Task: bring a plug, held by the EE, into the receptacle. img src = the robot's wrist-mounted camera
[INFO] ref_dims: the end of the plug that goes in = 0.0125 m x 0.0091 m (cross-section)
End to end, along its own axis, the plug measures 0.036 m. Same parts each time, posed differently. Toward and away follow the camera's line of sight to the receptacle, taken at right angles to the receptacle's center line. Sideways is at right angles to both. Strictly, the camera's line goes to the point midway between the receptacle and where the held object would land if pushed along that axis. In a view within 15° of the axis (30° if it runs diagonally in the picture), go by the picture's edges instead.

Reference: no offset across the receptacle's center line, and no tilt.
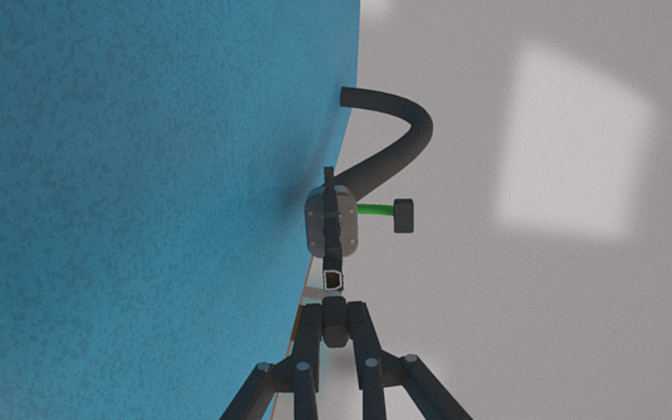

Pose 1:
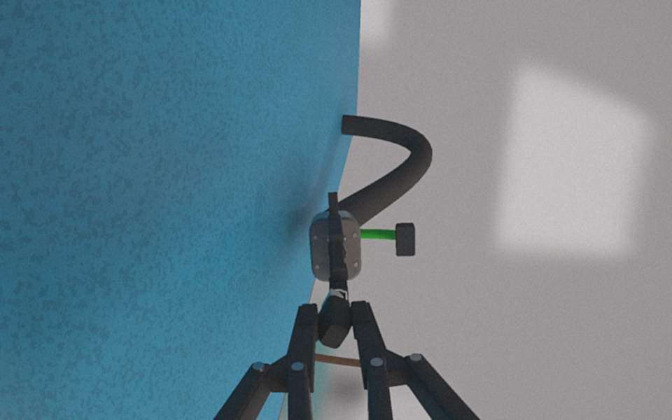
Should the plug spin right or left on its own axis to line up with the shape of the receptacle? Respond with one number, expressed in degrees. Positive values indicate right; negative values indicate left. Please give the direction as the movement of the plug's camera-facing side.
-29

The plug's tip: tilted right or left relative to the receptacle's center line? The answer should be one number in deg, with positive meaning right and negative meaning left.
0

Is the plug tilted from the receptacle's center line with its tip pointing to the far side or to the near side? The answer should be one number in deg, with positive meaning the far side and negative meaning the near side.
-6

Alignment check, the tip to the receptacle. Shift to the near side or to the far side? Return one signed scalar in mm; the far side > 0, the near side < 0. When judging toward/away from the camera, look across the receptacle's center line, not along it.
13.0
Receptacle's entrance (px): (339,299)
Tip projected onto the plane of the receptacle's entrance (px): (332,282)
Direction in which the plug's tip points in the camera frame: [-0.03, -0.23, 0.97]
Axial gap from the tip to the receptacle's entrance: 26.6 mm

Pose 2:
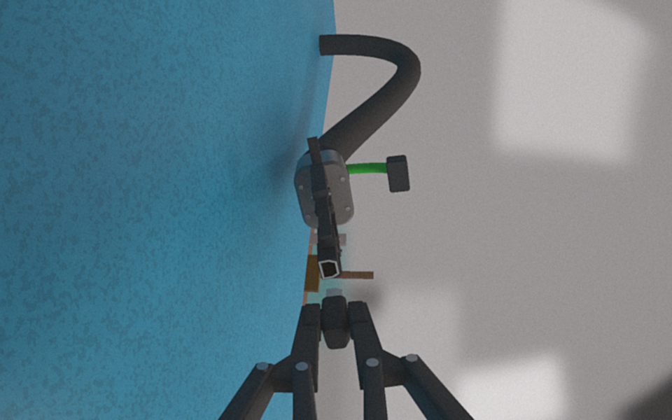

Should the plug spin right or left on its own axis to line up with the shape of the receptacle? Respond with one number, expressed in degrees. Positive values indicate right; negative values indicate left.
-1

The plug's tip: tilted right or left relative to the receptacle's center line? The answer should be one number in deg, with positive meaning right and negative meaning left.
4

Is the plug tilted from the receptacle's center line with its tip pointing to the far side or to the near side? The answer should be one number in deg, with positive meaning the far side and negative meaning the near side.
6
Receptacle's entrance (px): (329,269)
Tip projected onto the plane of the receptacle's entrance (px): (332,269)
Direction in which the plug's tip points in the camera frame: [0.00, -0.34, 0.94]
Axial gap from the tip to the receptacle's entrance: 26.7 mm

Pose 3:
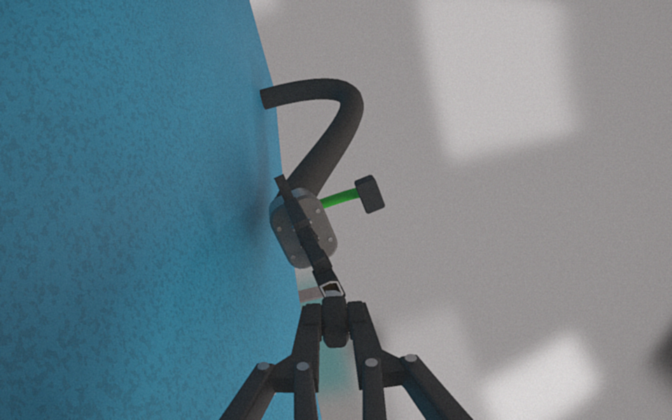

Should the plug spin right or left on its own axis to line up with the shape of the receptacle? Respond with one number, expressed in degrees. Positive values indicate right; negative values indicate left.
-19

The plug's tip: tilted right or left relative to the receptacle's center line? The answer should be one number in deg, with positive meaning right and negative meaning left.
12

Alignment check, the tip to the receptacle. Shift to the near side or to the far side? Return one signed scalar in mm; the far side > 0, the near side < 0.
1.5
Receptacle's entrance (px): (332,291)
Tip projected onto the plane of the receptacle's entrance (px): (329,290)
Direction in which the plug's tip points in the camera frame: [-0.03, -0.23, 0.97]
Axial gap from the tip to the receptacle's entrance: 10.9 mm

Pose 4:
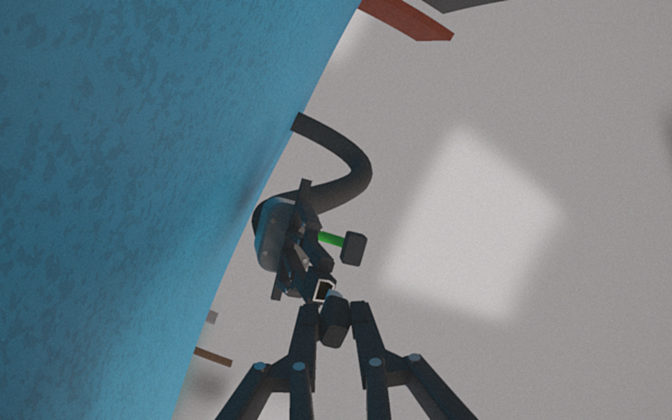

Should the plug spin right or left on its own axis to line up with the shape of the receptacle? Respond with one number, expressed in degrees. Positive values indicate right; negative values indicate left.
-2

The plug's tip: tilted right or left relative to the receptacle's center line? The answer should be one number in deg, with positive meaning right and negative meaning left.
17

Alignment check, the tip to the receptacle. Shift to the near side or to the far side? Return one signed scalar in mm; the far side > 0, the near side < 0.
-1.2
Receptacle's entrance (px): (324,291)
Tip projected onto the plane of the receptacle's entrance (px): (326,291)
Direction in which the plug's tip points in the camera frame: [-0.03, -0.23, 0.97]
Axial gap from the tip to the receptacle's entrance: 11.4 mm
